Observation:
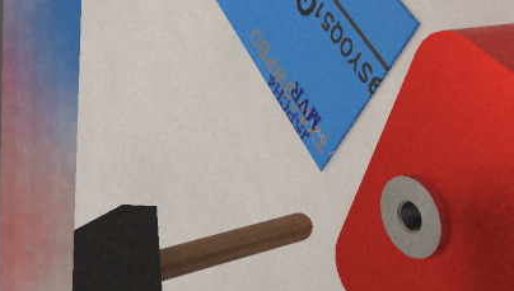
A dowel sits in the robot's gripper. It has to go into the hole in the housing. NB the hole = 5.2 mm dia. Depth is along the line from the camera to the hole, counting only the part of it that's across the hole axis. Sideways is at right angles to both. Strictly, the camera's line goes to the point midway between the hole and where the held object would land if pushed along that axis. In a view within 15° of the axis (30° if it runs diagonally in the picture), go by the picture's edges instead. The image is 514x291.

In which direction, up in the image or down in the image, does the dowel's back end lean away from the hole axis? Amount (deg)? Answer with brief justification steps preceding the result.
Leading end at (310, 223)
20 mm back along its center line: (196, 255)
If it were straight, that would be at (202, 253)
The difference has a component of 0.1 px down in the image
At about 7.21 px/mm, that's 0.1 / 7.21 = 0.0 mm
Its back end leans asin(0.0 / 20) = 0° that way
=> 0°
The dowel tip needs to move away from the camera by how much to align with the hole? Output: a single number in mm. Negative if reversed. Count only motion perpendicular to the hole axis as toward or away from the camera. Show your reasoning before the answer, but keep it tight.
Leading end at (310, 223), hole at (409, 217)
Gap along the axis ≈ 26.0 mm
Pushed straight in, it lands at (423, 192)
Its miss has a component of 21.7 px closer to the camera
Scale that way ≈ 3.82 px/mm
Offset = 21.7 / 3.82 = 5.7 mm
=> 5.7
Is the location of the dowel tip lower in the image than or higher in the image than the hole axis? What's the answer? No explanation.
Higher
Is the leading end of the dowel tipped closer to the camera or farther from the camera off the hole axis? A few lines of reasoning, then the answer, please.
Leading end at (310, 223)
20 mm back along its center line: (196, 255)
If it were straight, that would be at (202, 253)
The difference has a component of 6.4 px farther from the camera
At about 3.11 px/mm, that's 6.4 / 3.11 = 2.1 mm
Its back end leans asin(2.1 / 20) = 6° that way, so its leading end points closer to the camera
=> Closer
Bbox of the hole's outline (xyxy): [398, 202, 419, 231]
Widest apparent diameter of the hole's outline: 30 px
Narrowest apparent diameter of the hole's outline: 19 px
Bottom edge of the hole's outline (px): (414, 231)
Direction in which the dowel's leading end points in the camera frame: [0.88, -0.09, 0.46]
